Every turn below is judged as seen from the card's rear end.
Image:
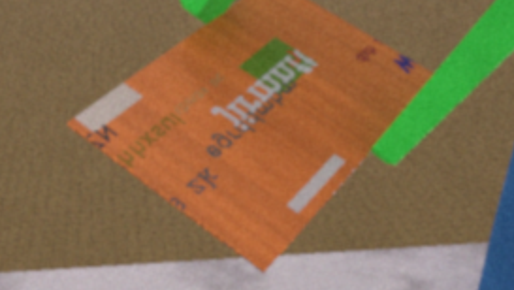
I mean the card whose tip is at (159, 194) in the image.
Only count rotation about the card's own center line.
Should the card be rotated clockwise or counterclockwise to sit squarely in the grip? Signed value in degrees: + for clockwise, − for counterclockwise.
-4.8

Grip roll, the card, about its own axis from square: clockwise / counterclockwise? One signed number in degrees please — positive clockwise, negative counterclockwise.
4.8
